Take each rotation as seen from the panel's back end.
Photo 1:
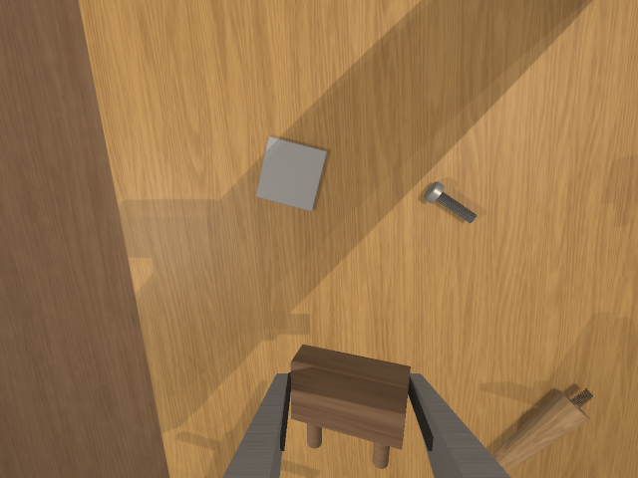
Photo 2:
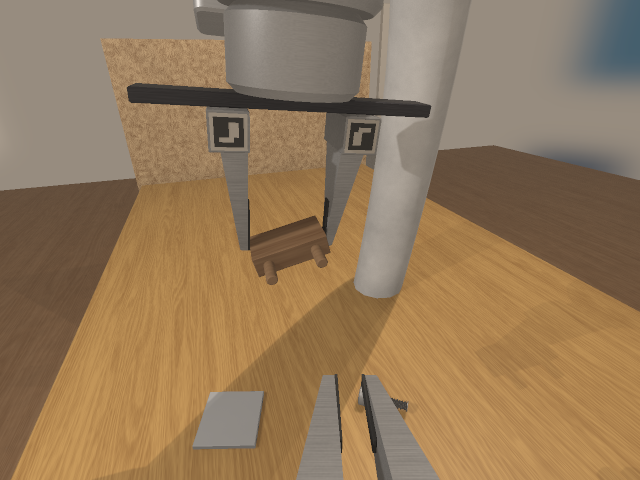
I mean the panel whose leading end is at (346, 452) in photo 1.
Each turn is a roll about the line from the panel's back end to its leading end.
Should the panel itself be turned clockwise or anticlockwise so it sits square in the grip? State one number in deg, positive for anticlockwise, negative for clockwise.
18
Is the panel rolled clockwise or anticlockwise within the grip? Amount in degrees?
Clockwise, 18°
